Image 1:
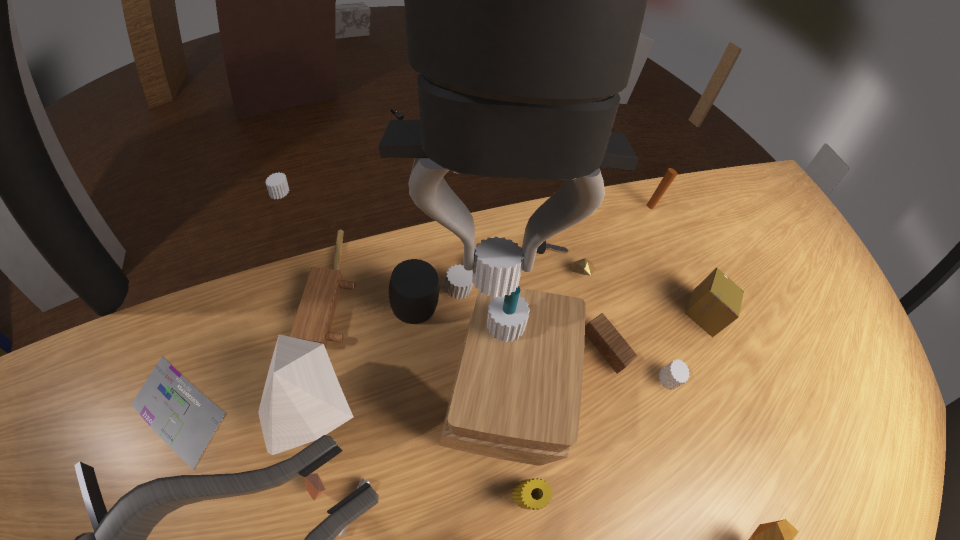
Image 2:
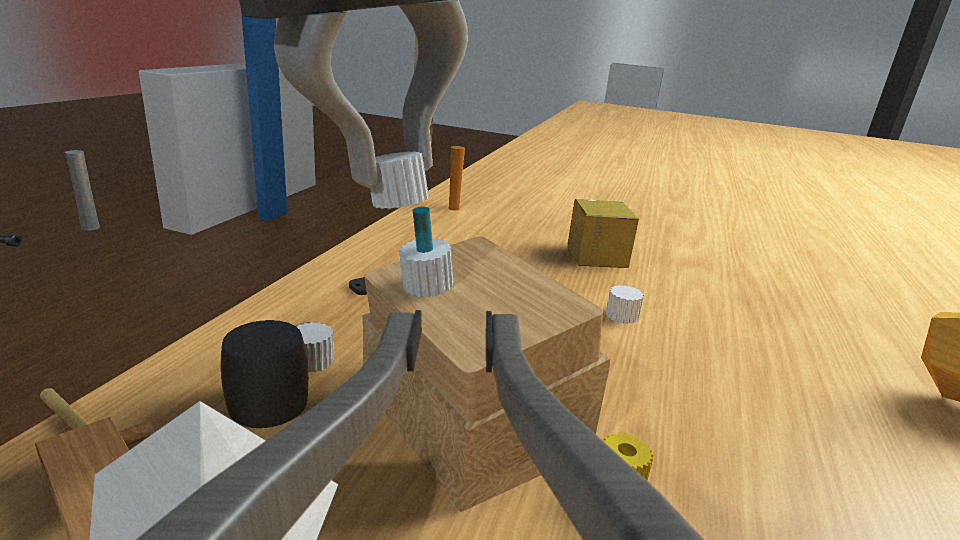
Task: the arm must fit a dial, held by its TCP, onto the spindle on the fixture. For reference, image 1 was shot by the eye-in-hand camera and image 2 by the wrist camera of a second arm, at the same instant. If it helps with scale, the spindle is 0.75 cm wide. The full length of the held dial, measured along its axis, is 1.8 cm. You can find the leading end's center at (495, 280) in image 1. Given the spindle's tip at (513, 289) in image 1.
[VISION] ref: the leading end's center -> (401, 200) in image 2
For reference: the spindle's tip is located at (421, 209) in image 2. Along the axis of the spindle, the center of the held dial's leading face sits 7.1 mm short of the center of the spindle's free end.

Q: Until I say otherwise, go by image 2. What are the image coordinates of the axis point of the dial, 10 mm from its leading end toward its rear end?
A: (396, 177)

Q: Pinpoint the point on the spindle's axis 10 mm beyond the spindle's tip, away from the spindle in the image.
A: (418, 188)

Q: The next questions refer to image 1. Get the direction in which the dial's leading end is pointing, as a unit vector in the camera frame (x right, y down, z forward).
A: [-0.07, 0.74, 0.67]

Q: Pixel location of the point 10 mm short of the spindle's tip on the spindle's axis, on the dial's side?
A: (515, 277)

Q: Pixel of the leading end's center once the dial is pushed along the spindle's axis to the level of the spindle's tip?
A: (494, 288)

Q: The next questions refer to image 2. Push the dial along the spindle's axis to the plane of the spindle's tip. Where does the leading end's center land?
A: (402, 216)

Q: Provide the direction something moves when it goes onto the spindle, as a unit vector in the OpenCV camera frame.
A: [0.04, 0.87, 0.49]

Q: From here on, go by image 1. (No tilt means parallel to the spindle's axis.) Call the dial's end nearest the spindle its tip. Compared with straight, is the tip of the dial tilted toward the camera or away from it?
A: The tip is tilted 10° toward the camera.

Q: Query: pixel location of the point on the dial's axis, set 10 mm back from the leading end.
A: (497, 265)

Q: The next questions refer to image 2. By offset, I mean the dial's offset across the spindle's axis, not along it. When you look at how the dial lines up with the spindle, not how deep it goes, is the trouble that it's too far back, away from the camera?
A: No

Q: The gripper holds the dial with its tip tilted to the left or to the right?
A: The tip is tilted to the right.

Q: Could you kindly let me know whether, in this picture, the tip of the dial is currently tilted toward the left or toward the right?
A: The tip is tilted toward the right.
